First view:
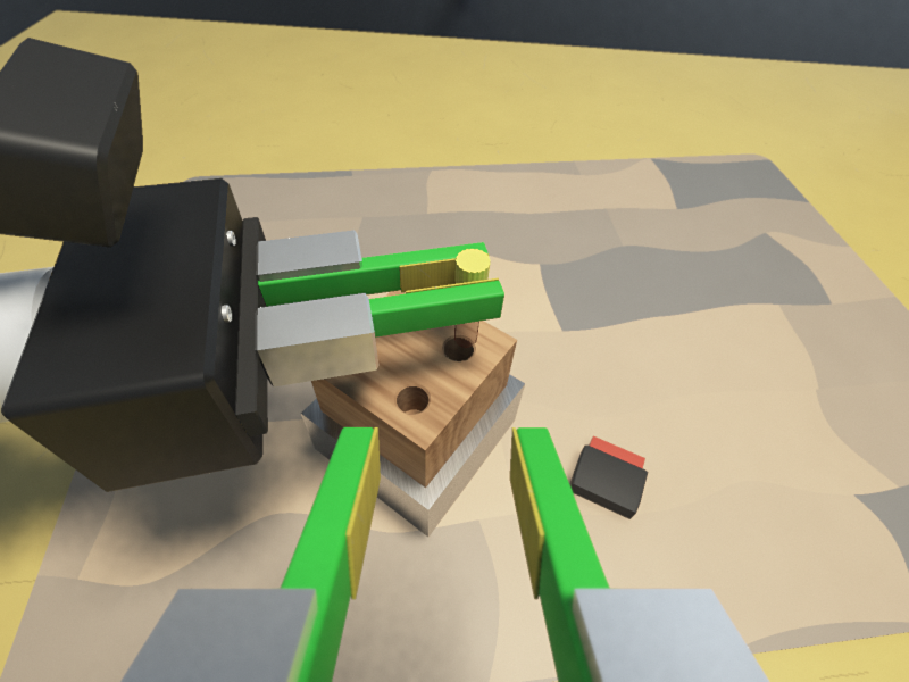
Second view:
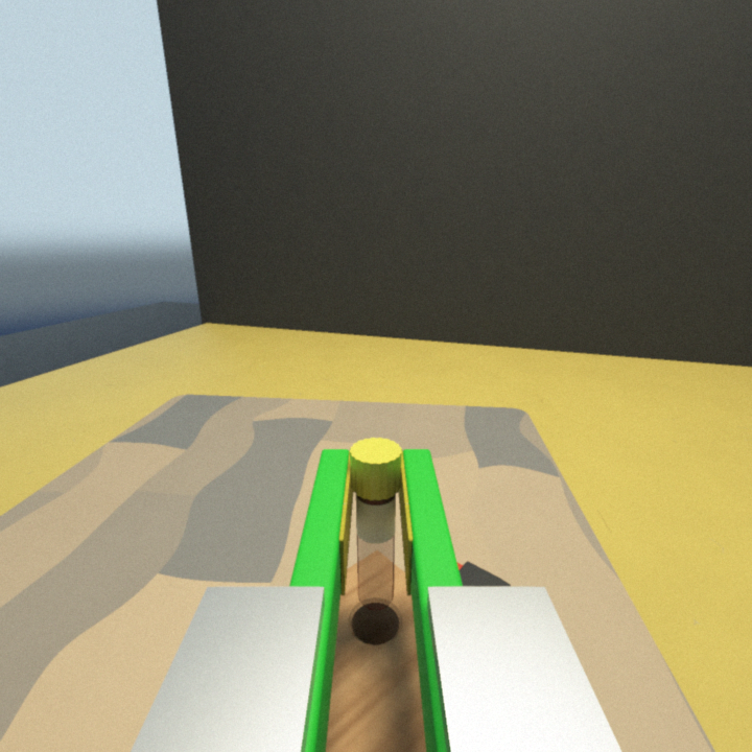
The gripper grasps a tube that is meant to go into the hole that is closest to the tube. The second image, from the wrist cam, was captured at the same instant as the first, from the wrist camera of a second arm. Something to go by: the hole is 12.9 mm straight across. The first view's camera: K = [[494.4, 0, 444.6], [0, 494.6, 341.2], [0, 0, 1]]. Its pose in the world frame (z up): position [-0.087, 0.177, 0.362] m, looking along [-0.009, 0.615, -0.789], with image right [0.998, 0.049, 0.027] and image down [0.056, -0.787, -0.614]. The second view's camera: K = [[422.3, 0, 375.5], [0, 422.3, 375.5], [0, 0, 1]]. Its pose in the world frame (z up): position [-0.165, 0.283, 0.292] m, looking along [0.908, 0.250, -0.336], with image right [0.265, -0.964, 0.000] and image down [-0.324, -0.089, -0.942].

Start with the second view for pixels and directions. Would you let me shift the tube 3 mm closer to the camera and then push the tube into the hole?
Yes. It's already straight, so go ahead.
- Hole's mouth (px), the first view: [459, 348]
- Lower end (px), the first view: [465, 339]
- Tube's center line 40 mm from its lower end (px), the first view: [472, 270]
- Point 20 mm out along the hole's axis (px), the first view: [461, 317]
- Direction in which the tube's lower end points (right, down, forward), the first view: [-0.03, 0.61, 0.79]
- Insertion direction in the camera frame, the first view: [-0.03, 0.61, 0.79]
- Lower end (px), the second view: [375, 596]
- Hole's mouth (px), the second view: [375, 620]
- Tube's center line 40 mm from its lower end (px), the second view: [375, 468]
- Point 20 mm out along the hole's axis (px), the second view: [375, 561]
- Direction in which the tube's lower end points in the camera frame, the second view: [0.00, 0.94, 0.34]
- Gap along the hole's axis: 6 mm
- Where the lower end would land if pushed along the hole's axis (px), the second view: [375, 612]
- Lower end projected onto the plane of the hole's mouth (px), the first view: [464, 347]
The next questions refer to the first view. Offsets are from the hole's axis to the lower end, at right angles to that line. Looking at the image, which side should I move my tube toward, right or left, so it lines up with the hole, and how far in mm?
Left, 2 mm
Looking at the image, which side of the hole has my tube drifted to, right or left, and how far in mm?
Right, 2 mm
